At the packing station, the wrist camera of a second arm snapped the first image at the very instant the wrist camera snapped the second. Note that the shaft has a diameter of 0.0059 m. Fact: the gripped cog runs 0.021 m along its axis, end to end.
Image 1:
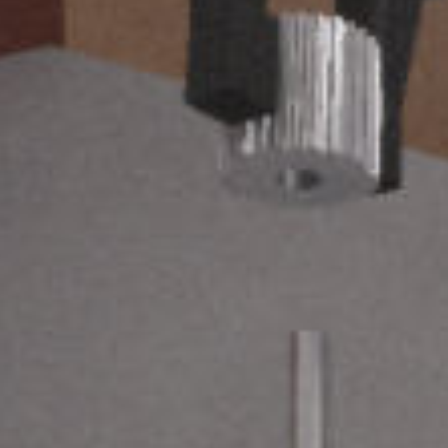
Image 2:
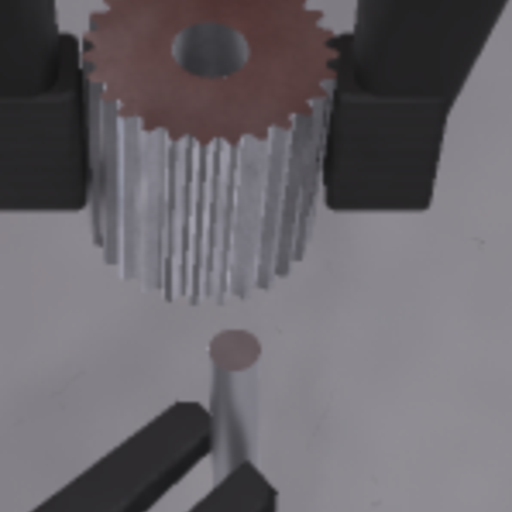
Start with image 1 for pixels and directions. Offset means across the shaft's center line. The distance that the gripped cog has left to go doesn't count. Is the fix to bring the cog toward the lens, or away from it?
Away from the lens, 2.9 mm.
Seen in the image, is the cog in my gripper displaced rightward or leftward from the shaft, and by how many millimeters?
Leftward, 1.7 mm
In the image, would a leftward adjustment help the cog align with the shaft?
No
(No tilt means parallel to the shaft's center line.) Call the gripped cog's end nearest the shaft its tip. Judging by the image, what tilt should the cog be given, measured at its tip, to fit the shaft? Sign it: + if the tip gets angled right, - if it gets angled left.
2°
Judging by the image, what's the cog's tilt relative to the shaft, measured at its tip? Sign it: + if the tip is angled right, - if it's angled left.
-2°
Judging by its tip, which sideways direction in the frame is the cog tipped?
Left
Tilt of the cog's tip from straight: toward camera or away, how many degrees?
Toward, 3°
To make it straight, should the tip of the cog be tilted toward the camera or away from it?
The tip should be tilted 3° away from the camera.
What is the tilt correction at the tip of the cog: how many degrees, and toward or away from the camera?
3° away from the camera
